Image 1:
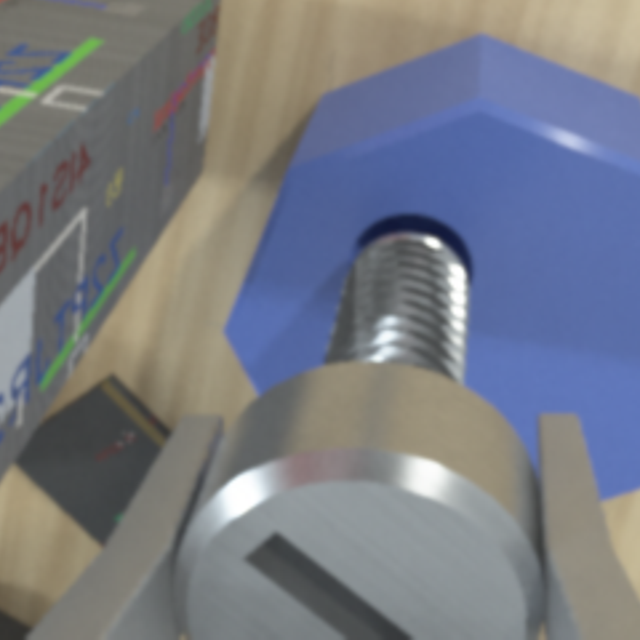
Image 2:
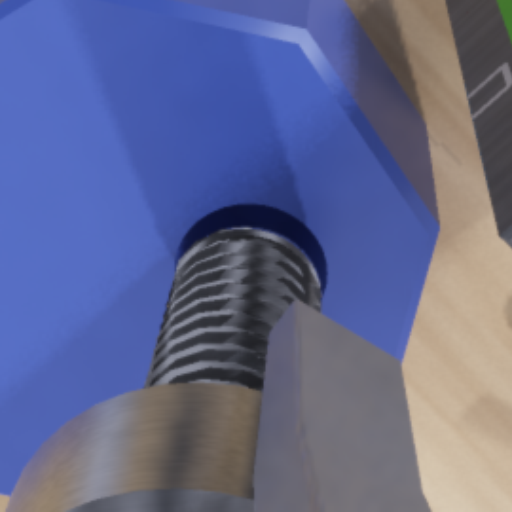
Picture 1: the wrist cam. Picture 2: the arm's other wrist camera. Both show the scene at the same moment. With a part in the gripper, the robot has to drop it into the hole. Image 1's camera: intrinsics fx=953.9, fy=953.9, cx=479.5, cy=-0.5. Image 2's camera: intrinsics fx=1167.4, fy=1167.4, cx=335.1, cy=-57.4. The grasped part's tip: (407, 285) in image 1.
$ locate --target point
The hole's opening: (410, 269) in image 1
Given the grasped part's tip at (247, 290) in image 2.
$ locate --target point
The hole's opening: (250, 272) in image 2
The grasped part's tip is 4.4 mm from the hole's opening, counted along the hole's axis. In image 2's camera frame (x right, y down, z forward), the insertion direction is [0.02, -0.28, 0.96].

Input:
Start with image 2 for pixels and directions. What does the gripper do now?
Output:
It's lined up and straight, so slide it straight in.
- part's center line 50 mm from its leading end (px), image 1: (368, 544)
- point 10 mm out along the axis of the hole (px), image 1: (405, 305)
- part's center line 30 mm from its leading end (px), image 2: (222, 450)
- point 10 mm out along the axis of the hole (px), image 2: (244, 316)
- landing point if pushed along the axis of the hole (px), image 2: (250, 271)
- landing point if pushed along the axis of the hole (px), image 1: (410, 269)
